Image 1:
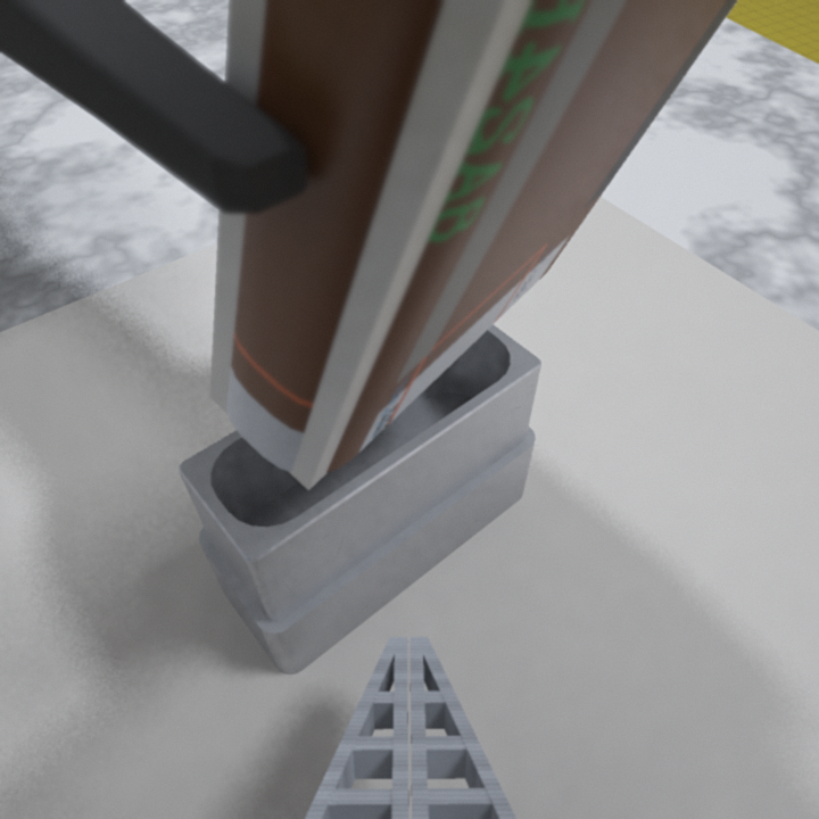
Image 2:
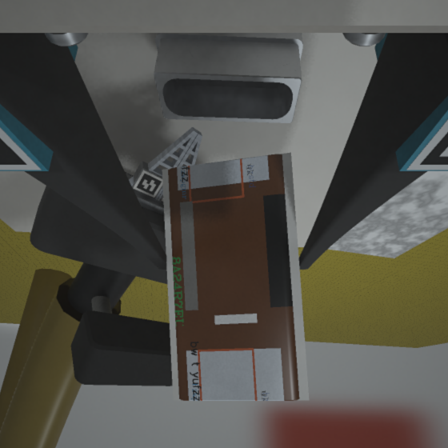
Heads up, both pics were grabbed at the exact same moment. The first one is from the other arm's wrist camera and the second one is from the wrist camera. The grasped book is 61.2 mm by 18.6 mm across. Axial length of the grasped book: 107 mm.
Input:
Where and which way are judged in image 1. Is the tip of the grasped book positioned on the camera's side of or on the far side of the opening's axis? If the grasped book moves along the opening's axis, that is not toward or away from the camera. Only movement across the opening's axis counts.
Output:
camera's side

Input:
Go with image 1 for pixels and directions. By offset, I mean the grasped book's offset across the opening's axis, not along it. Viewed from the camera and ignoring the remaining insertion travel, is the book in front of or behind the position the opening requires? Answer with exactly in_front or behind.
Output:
in_front

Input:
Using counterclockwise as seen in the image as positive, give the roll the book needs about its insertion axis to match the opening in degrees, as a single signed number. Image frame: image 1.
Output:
-12

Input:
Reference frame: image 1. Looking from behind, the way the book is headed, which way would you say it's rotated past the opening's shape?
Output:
Counterclockwise.

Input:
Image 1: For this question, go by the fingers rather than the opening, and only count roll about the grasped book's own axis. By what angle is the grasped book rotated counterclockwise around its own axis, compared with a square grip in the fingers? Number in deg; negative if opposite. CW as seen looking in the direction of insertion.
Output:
+10

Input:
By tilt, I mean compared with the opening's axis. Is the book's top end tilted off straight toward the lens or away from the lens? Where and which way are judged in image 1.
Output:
Toward the lens, 12 degrees.

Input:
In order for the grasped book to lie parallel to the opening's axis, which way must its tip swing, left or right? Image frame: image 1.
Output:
right

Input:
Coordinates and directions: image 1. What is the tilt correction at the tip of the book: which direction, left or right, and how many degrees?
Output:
Right, 15°
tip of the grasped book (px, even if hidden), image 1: (411, 313)
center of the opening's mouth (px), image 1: (370, 410)
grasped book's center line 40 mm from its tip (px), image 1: (527, 65)
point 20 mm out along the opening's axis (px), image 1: (364, 332)
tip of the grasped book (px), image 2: (226, 168)
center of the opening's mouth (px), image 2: (228, 100)
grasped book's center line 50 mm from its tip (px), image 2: (233, 271)
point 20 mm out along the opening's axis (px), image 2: (226, 131)
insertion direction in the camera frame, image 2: [0.02, -0.93, 0.37]
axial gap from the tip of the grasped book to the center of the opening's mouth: 32 mm
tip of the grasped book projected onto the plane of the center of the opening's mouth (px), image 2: (228, 120)
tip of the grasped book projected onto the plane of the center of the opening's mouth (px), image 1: (411, 447)
